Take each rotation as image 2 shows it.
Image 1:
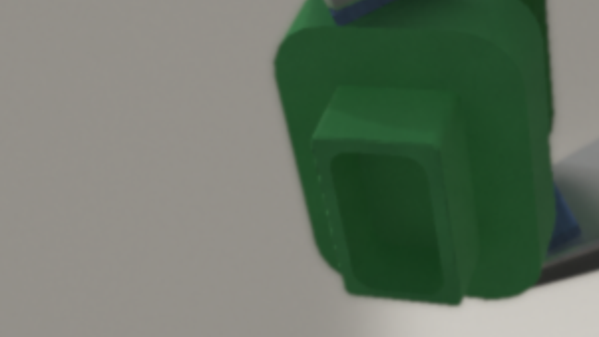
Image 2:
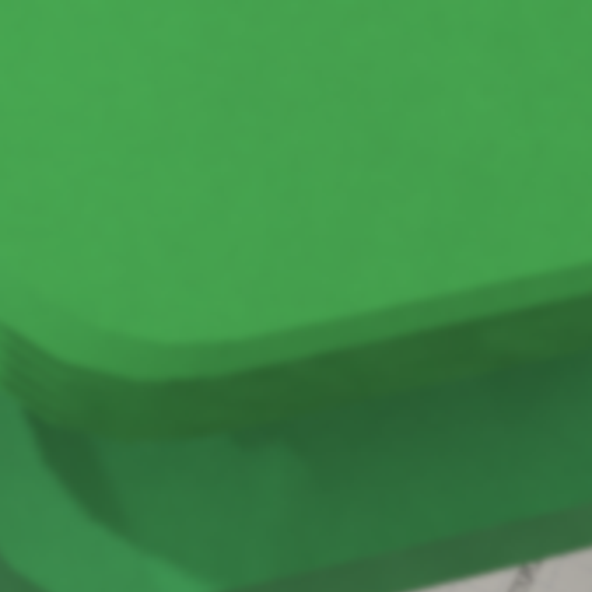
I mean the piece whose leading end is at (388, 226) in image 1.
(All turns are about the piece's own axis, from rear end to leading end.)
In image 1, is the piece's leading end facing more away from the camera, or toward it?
Toward

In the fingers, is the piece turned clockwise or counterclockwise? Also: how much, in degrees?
Counterclockwise, 12°
